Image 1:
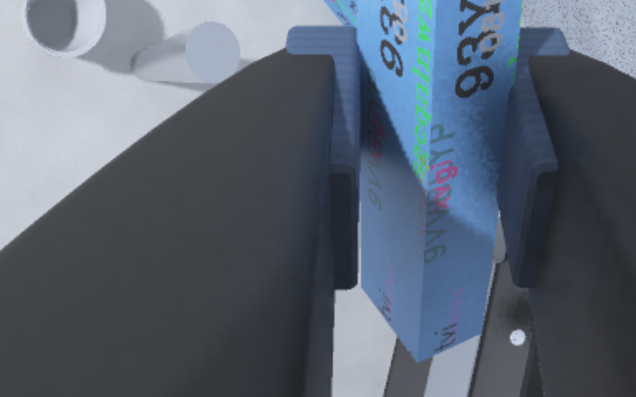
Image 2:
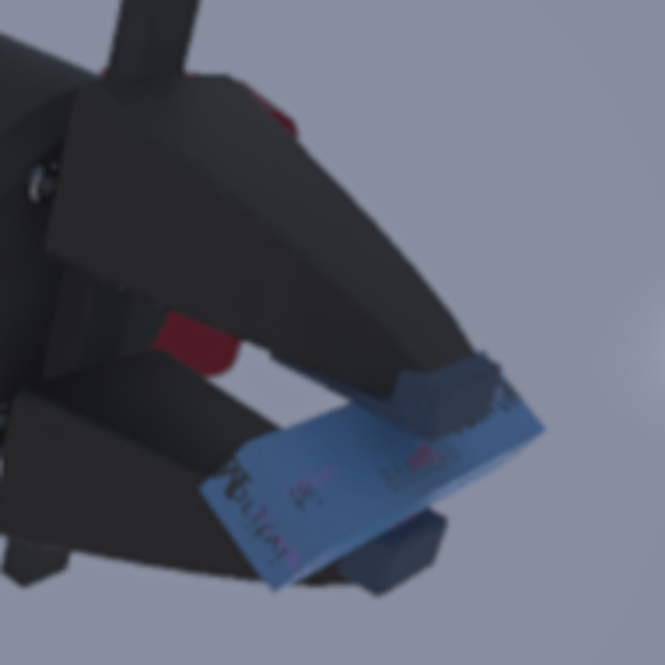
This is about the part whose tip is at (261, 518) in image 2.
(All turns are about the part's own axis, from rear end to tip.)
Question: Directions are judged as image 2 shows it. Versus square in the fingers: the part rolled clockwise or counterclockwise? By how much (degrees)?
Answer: 28° clockwise

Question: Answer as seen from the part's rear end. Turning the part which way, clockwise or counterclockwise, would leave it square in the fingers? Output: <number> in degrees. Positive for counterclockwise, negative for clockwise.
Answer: -28

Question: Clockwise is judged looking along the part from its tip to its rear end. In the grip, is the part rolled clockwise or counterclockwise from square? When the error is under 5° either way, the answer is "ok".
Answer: Clockwise
